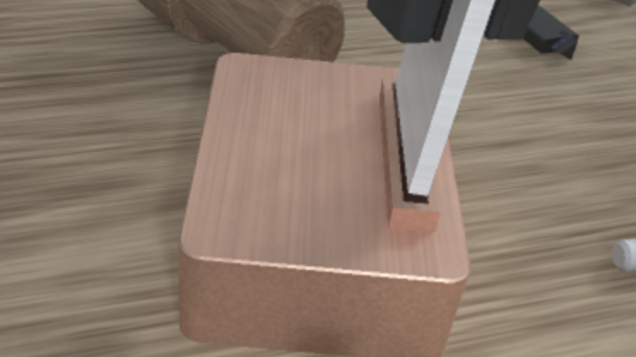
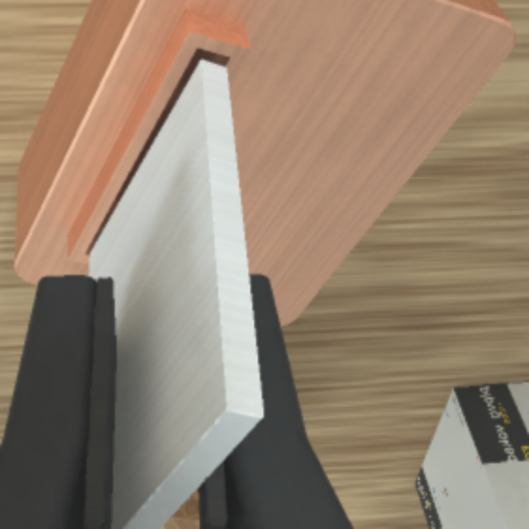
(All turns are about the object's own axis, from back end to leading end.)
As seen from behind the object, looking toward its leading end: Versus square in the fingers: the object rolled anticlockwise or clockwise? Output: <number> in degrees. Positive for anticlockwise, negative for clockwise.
-23
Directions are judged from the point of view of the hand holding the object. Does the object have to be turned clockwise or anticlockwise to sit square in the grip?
anticlockwise
